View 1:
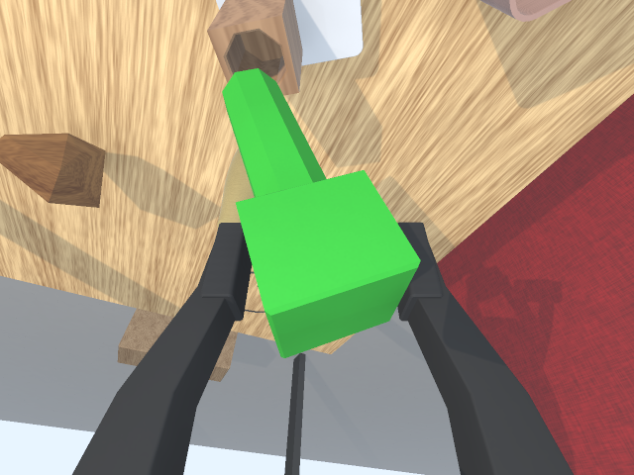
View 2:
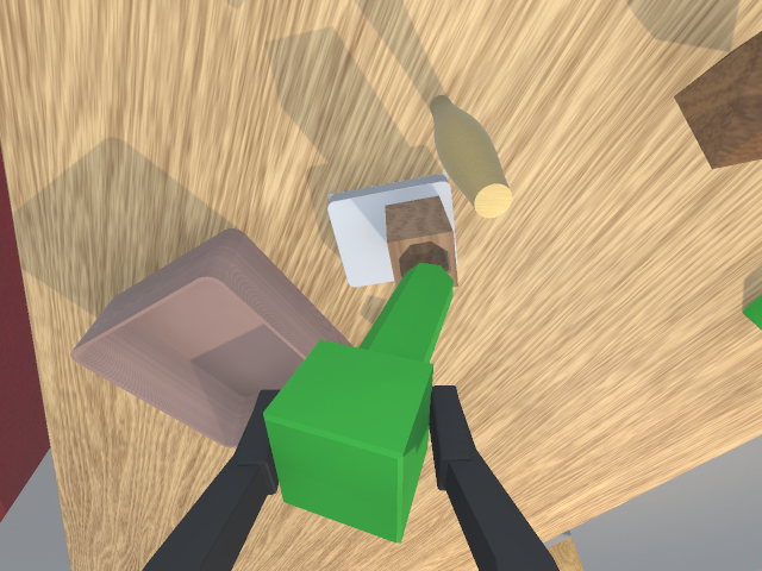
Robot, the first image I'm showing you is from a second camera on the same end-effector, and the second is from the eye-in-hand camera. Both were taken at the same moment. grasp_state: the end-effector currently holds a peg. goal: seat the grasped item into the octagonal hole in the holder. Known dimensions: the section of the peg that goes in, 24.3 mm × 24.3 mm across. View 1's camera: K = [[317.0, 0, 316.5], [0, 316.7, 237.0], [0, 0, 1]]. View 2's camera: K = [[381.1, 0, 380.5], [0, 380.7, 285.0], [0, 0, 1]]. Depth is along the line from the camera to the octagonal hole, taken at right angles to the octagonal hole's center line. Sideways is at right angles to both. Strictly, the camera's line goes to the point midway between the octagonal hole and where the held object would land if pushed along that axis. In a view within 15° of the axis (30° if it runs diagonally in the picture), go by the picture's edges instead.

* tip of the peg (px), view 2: [428, 286]
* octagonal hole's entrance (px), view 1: [256, 64]
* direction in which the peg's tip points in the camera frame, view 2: [0.33, -0.47, 0.82]
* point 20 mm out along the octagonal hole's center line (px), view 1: [250, 83]
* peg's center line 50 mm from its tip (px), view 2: [399, 346]

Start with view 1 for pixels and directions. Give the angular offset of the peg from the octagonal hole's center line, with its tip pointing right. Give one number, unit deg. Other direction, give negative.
-20

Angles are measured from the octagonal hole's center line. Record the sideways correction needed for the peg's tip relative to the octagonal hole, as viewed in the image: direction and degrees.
Right, 20°
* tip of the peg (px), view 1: [251, 97]
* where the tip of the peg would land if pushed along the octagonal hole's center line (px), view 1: [258, 71]
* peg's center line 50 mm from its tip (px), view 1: [281, 170]
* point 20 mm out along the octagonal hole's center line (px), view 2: [428, 285]
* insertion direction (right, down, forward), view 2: [-0.01, -0.55, 0.84]
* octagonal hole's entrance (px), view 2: [424, 265]

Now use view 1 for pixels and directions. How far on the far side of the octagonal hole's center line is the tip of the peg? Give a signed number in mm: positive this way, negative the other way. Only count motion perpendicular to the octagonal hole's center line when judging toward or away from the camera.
2.9

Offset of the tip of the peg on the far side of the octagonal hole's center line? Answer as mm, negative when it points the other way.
2.9
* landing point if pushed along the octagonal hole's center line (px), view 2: [423, 260]
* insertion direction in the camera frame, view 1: [0.01, -0.78, 0.63]
